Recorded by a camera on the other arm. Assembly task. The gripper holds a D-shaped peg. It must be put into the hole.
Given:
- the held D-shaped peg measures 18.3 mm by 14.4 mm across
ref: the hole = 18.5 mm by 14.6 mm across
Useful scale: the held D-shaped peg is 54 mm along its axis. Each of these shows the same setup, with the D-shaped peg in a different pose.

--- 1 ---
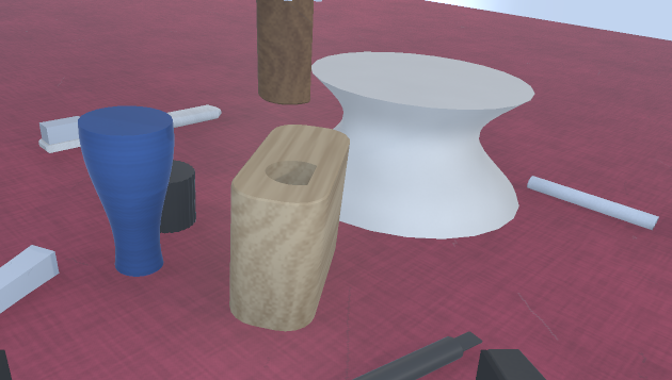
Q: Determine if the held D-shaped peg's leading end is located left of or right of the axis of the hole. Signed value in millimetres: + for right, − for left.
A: -3.5
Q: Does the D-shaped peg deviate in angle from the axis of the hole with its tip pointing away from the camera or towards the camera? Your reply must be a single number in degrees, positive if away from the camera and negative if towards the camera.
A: 4
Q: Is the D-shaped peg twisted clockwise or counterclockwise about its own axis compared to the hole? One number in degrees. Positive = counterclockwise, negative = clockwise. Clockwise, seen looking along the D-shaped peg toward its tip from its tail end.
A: 17
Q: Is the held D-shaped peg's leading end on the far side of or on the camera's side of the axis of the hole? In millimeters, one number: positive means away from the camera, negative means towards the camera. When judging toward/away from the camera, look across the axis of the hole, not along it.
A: 5.4
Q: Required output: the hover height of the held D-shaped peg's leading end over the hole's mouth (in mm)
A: 22.0 mm

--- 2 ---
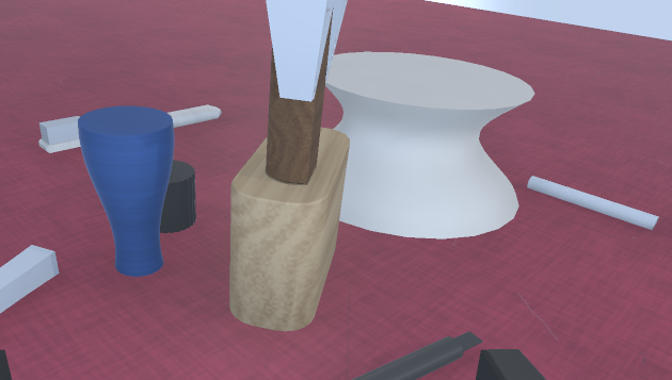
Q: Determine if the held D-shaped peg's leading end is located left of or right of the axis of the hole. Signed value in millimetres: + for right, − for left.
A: 0.0
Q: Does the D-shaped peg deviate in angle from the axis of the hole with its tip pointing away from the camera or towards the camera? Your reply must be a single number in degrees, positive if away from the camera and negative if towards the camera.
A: 0
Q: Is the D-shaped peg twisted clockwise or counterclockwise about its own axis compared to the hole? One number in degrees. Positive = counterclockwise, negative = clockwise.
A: 0
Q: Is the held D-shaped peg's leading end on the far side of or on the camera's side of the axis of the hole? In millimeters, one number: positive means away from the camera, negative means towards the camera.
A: 0.0
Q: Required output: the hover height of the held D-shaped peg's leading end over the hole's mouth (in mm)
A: 0.2 mm

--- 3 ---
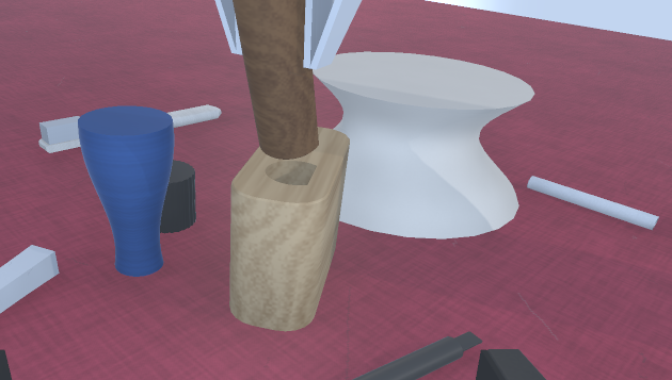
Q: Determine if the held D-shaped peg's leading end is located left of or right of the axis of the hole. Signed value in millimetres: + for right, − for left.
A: -2.3
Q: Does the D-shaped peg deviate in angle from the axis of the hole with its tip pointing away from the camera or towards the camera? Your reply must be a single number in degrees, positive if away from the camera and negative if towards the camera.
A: 16
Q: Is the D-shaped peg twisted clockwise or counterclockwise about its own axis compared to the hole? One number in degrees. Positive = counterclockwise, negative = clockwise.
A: 44
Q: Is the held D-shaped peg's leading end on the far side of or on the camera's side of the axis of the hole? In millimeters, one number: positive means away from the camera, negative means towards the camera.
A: -1.0
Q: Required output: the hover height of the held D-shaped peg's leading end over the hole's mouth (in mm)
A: 10.2 mm
